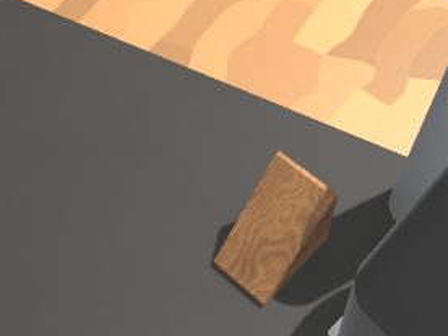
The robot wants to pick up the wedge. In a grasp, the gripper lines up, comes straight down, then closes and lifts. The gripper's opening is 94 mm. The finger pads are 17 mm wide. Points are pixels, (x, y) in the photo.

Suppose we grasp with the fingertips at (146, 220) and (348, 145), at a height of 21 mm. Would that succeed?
No
